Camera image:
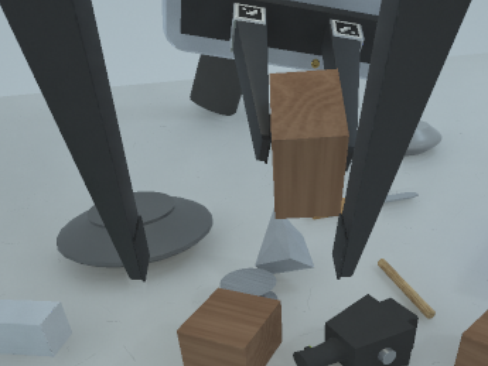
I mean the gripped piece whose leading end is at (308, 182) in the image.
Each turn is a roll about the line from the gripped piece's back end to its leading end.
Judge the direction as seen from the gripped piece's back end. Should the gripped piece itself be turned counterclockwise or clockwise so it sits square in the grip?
Counterclockwise
